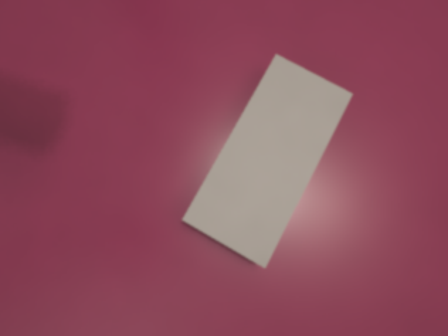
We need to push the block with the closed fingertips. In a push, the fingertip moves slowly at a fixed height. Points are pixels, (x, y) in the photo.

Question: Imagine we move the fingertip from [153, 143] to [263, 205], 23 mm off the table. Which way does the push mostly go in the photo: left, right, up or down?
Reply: right

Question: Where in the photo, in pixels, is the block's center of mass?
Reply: [267, 158]

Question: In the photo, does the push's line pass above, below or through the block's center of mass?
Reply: Below it

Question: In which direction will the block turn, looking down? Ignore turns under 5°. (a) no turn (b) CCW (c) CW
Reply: b
